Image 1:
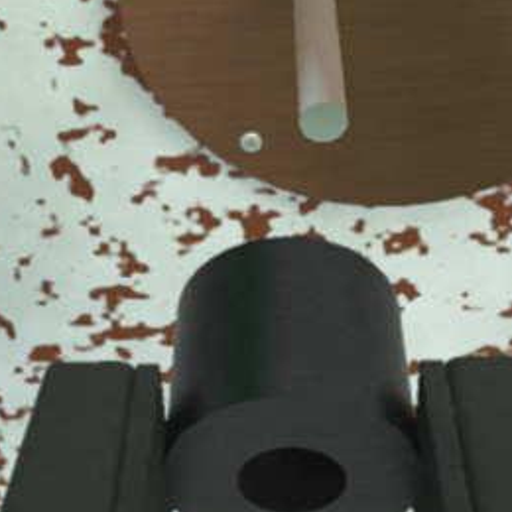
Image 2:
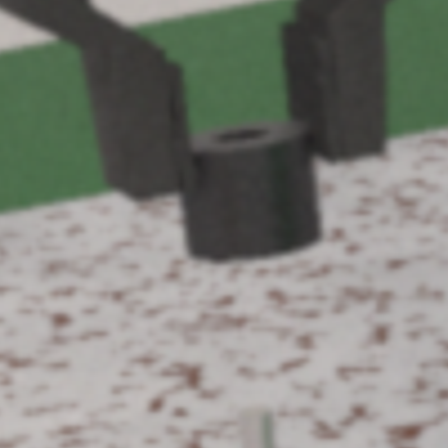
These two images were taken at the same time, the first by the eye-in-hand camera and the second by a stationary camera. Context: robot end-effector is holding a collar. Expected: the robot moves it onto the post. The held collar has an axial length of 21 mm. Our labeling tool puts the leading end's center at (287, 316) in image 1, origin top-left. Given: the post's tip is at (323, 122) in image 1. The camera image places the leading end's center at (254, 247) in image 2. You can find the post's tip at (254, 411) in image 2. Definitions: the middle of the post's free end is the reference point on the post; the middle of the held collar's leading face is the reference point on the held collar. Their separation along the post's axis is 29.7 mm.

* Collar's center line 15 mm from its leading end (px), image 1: (290, 427)
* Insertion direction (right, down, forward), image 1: [0.02, -0.56, 0.83]
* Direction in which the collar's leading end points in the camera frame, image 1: [0.02, -0.59, 0.81]
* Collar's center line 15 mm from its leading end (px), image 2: (245, 168)
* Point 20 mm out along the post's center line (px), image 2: (243, 308)
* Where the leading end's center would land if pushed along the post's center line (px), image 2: (271, 398)
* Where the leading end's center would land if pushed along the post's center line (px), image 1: (284, 158)
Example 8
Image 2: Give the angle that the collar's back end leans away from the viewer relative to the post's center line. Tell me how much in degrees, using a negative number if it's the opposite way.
+1.9
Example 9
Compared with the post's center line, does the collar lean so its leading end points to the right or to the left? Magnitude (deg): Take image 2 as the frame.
0.6° right
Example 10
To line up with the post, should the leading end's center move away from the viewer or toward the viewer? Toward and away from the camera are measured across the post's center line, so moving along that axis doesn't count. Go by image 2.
Toward
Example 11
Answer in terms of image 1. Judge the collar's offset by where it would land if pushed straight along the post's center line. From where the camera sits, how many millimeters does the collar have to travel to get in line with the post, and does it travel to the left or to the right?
5 mm, to the right
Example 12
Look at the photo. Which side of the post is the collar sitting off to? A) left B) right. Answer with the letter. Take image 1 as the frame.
A
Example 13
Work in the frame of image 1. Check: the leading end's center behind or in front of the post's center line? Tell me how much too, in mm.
6 mm behind
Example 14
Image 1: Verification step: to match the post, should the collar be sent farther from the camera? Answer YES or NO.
NO
